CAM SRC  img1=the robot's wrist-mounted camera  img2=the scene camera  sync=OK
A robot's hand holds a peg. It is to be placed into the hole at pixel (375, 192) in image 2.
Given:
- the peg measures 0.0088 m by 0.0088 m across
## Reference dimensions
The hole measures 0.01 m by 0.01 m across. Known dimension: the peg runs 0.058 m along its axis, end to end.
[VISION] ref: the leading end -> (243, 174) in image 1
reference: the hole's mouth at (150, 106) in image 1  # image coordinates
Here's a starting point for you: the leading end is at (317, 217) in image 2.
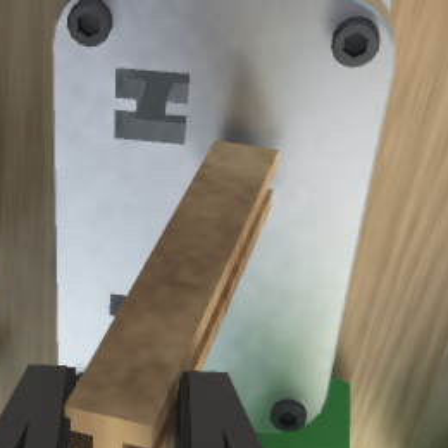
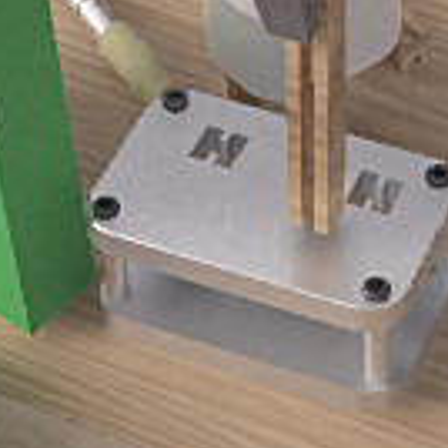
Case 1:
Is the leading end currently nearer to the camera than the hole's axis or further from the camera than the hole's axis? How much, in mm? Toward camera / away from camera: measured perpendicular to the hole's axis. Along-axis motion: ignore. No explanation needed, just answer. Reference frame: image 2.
Nearer, 9.4 mm

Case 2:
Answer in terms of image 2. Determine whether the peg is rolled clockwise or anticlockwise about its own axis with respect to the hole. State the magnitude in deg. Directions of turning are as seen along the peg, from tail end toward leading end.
0 deg

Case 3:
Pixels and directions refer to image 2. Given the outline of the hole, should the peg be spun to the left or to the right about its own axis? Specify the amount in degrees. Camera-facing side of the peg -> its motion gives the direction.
0 deg

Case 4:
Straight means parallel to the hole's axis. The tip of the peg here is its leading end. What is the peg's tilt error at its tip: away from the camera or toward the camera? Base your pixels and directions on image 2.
The tip is off by 8° toward the camera.

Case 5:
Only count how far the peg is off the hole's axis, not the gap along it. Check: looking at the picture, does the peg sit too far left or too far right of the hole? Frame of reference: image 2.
Too far left

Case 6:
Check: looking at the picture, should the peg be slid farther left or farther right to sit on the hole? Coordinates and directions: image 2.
Farther right

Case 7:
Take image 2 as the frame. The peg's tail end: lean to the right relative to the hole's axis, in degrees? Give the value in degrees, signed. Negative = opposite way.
2

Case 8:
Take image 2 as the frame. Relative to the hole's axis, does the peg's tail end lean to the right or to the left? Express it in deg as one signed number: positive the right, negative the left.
2

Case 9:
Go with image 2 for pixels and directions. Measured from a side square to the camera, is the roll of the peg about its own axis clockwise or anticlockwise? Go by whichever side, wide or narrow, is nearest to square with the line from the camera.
Clockwise

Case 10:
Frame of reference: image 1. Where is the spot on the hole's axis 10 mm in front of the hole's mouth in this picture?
(138, 137)

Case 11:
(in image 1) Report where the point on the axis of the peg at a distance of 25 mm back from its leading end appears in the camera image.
(196, 269)

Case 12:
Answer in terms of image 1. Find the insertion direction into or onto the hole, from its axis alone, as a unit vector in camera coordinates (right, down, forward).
[0.21, -0.64, 0.74]

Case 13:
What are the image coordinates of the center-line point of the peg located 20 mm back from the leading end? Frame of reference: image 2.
(316, 134)

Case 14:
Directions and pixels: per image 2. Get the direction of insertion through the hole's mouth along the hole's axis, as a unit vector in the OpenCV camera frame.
[0.02, 0.51, 0.86]

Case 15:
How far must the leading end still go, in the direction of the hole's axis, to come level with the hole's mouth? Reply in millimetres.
2.9 mm

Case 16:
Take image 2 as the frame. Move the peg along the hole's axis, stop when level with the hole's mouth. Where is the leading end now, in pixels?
(317, 227)

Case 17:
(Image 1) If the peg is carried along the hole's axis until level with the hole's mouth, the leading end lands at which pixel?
(244, 165)
